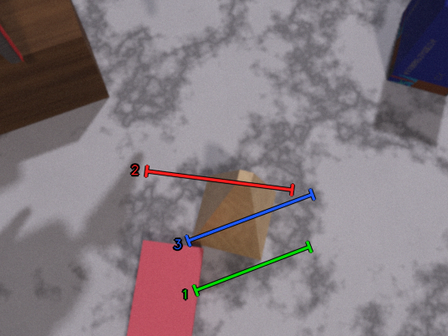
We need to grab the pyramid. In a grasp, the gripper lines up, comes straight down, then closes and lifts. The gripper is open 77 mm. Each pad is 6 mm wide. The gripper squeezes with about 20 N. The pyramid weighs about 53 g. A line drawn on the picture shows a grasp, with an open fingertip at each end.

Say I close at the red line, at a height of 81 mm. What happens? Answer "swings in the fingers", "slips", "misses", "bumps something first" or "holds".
holds
